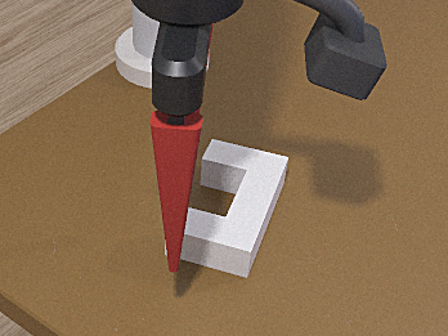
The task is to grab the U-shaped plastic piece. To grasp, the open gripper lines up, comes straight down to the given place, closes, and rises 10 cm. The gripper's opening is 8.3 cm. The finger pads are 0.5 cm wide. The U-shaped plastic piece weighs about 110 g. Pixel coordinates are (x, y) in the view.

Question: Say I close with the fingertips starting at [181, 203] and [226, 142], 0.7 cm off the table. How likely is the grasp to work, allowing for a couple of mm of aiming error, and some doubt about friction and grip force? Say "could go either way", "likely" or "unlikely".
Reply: could go either way
